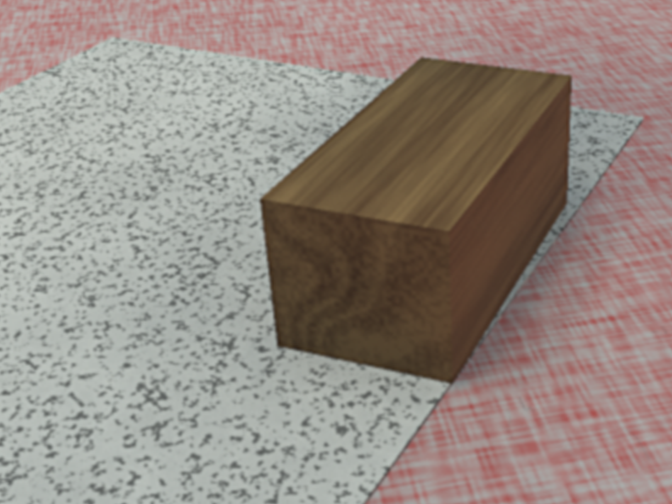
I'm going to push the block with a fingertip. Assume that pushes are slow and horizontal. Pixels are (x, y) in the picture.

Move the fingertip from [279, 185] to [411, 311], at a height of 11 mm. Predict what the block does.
It slides, and turns counterclockwise by about 35° (seen from above).
